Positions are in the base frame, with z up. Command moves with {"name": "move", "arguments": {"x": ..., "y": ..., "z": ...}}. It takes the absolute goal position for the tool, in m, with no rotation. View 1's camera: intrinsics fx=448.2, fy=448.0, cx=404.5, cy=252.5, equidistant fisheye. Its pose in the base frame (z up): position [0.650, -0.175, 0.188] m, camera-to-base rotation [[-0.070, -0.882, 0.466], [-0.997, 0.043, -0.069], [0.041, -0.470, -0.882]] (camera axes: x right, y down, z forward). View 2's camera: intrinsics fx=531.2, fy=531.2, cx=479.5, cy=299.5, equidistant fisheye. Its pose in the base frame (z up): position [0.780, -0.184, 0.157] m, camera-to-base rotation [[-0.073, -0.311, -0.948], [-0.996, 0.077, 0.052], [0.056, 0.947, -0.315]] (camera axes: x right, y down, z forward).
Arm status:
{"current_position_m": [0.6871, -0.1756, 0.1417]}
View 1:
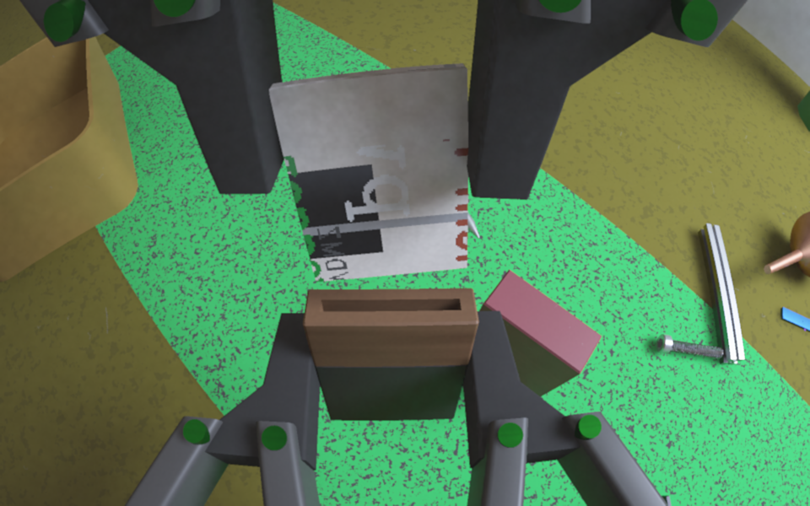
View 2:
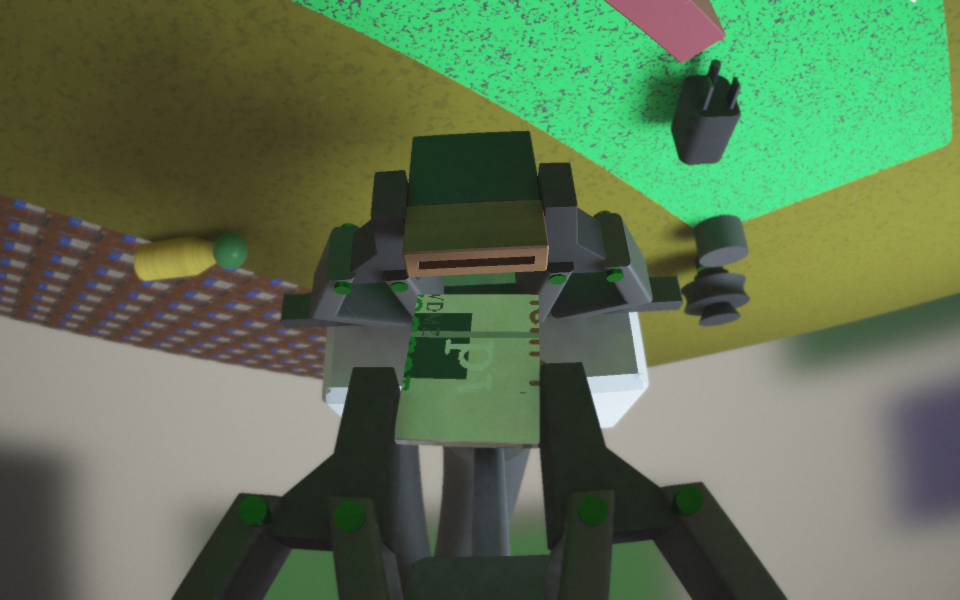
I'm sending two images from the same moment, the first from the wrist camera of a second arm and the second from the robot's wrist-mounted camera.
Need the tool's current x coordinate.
0.6871 m
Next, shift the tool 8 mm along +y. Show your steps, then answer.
Now at [0.6871, -0.1756, 0.1417]
Move by [0.0000, 0.0080, 0.0000]
x: 0.6871 + 0.0000 = 0.6871
y: -0.1756 + 0.0080 = -0.1676
z: 0.1417 + 0.0000 = 0.1417
=> {"name": "move", "arguments": {"x": 0.6871, "y": -0.1676, "z": 0.1417}}
